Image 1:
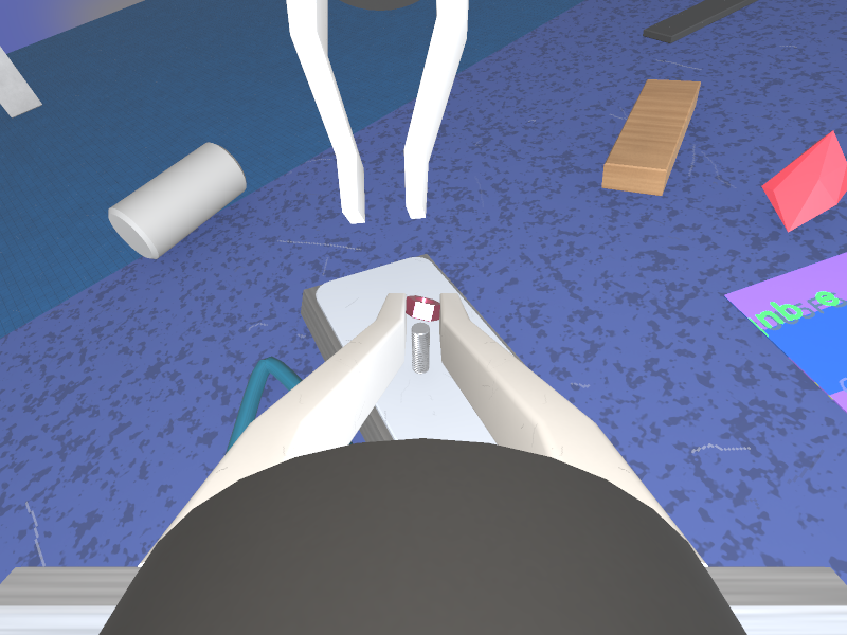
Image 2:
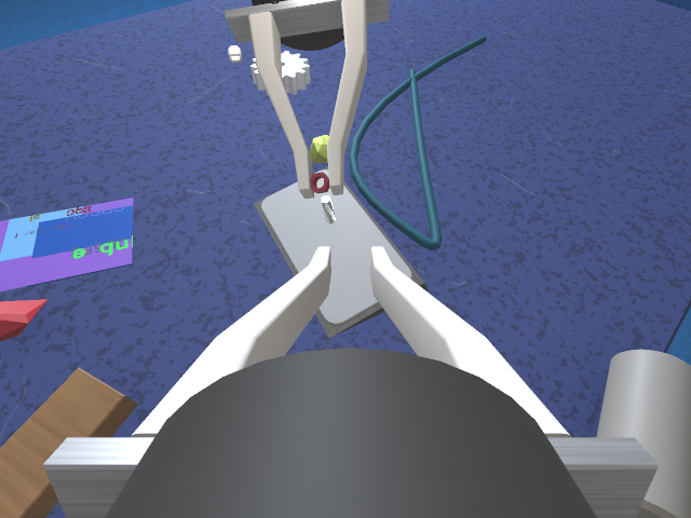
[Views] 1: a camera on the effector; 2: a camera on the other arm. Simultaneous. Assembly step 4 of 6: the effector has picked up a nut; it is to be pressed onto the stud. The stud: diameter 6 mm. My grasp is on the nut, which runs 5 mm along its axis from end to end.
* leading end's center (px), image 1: x=421, y=316
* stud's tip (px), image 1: x=420, y=328
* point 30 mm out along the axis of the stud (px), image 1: x=420, y=249
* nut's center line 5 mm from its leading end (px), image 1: x=424, y=300
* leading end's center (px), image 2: x=322, y=184
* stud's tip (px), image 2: x=325, y=199
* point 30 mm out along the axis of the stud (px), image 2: x=313, y=157
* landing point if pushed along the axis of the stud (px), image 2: x=325, y=194
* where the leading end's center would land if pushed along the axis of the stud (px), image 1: x=421, y=335

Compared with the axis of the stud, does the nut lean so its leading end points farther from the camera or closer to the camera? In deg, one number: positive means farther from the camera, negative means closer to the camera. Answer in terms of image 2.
27

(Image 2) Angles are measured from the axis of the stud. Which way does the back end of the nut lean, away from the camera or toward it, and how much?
Toward the camera, 27 degrees.

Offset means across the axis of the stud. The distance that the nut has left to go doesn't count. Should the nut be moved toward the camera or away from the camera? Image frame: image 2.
toward the camera

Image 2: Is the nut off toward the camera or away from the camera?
away from the camera

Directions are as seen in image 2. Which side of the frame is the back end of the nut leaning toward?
Left

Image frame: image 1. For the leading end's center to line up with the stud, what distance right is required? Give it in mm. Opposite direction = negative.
-0.1
